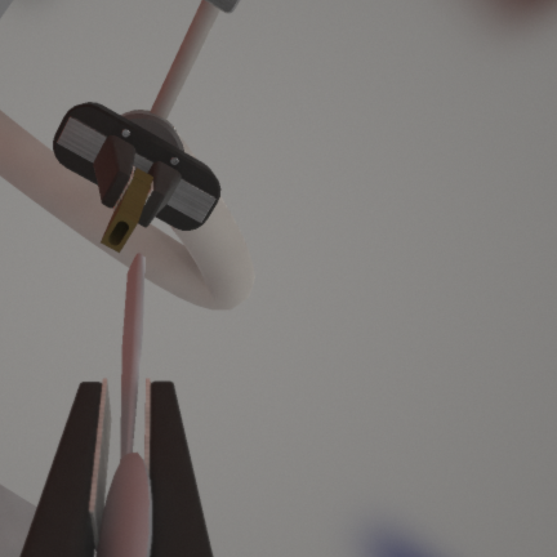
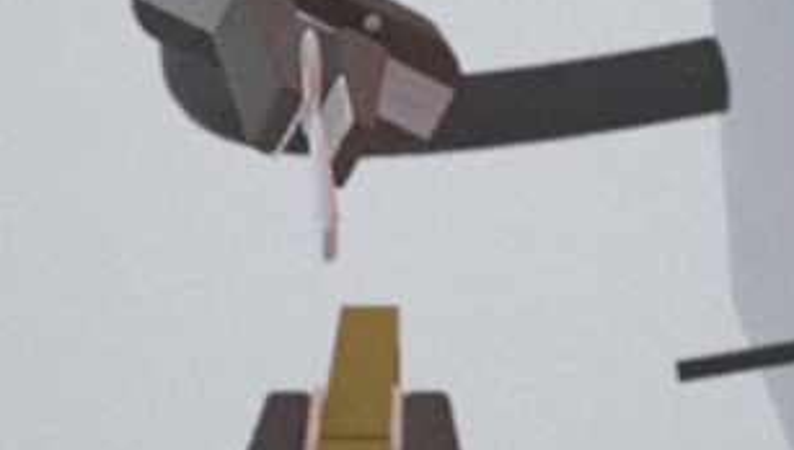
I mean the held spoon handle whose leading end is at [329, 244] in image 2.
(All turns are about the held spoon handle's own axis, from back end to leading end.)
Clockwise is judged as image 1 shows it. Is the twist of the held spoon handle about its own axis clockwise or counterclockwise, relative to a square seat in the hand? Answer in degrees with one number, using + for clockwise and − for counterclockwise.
26
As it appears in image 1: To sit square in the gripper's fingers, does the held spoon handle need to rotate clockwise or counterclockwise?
Counterclockwise
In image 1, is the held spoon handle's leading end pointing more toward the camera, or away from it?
Away
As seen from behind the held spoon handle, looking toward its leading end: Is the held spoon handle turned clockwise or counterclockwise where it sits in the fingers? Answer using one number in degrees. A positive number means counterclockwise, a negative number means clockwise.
-26
